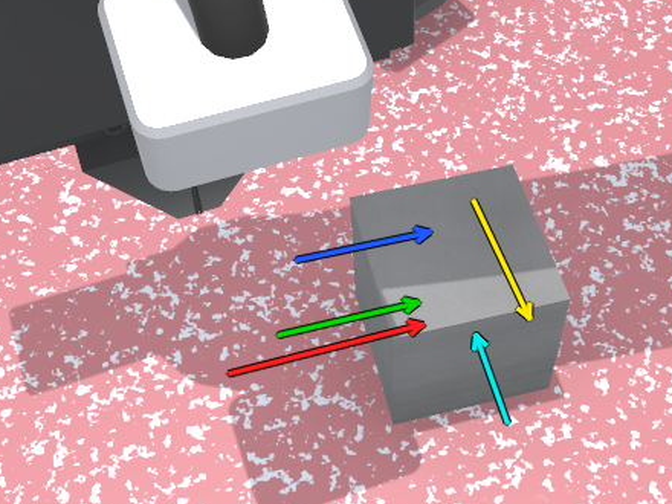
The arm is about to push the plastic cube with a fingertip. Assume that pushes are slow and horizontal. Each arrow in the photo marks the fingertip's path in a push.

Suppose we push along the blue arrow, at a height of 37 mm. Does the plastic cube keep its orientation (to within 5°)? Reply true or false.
false
